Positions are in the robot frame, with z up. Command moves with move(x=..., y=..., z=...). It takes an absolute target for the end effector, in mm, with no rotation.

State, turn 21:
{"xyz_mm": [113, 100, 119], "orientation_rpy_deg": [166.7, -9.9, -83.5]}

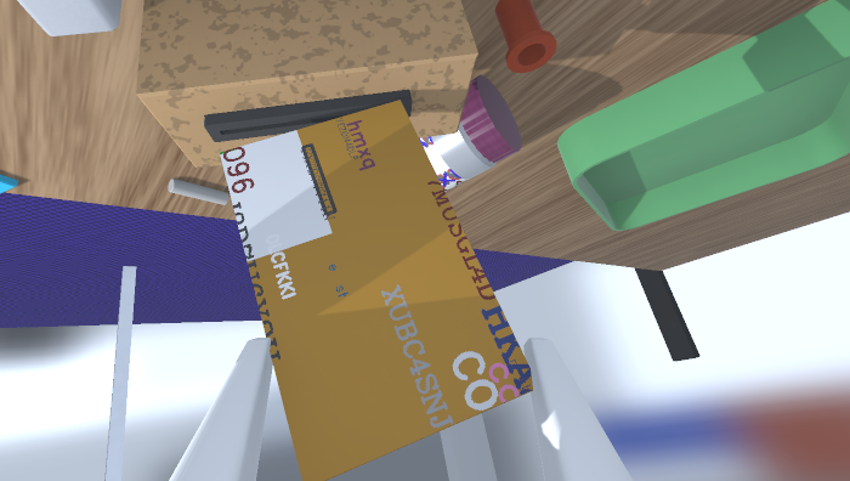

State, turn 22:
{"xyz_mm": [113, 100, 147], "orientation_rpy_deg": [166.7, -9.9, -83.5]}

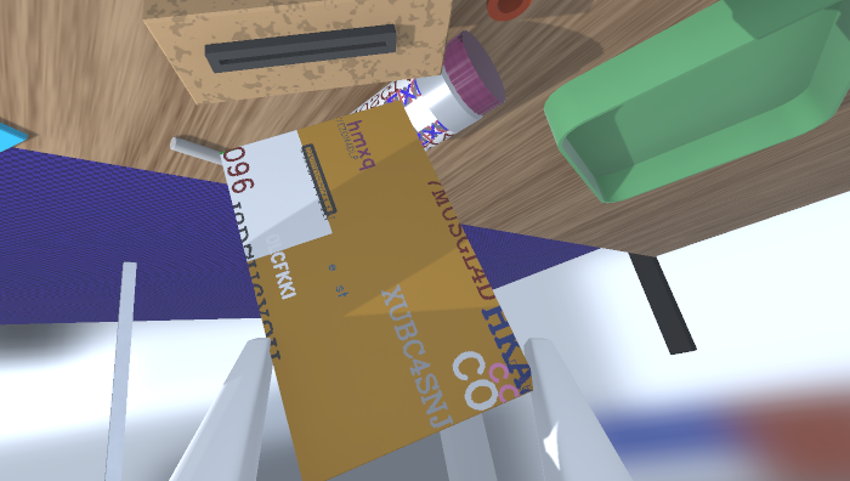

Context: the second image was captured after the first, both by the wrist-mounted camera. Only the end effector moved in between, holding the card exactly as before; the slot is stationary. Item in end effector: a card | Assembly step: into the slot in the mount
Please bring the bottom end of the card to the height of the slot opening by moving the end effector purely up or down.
move(x=113, y=100, z=114)

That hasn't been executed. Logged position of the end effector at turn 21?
[113, 100, 119]

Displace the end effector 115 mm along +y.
move(x=113, y=215, z=147)
